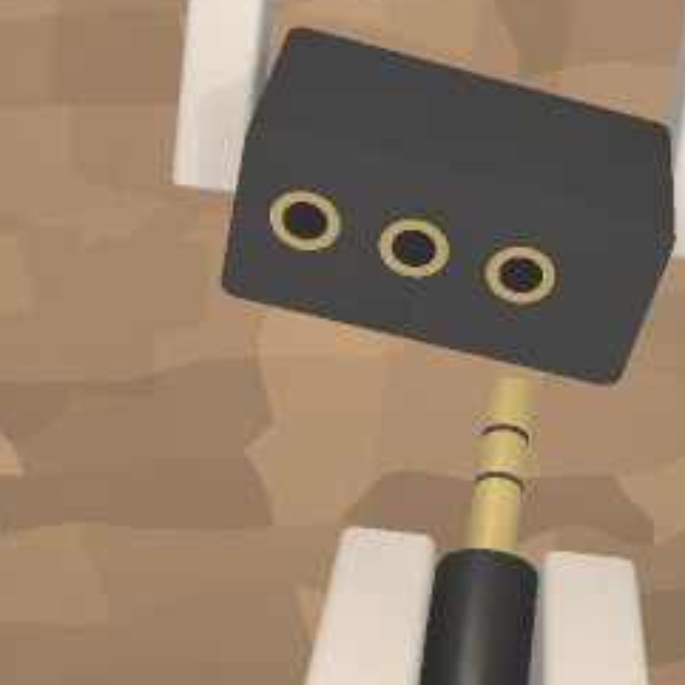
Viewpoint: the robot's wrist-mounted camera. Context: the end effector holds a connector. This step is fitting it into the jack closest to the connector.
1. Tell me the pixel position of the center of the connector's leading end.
(512, 383)

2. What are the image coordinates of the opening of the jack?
(520, 275)

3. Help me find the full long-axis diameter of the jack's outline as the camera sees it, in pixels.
45 px

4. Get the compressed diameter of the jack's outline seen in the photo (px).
36 px

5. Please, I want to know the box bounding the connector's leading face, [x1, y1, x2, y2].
[496, 374, 528, 393]

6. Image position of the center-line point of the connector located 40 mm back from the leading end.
(477, 646)

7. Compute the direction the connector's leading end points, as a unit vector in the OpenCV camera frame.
[0.09, -0.78, 0.62]

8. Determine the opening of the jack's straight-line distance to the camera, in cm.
22.7 cm

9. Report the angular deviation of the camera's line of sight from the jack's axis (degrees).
36°

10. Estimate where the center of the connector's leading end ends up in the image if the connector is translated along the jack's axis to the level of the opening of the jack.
(524, 262)

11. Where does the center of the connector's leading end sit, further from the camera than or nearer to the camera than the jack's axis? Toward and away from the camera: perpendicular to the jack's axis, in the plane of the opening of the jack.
Nearer

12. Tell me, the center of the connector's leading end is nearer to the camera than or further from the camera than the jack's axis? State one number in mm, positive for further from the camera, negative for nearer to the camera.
-2.4

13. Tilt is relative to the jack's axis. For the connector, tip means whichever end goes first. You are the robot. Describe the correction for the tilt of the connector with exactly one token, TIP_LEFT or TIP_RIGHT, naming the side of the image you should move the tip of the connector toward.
TIP_LEFT

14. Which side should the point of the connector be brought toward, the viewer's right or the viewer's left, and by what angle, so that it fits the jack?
The viewer's left, 2°

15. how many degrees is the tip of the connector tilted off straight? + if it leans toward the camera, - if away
+14°

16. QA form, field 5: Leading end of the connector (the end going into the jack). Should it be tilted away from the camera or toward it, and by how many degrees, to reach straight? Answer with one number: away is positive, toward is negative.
14°
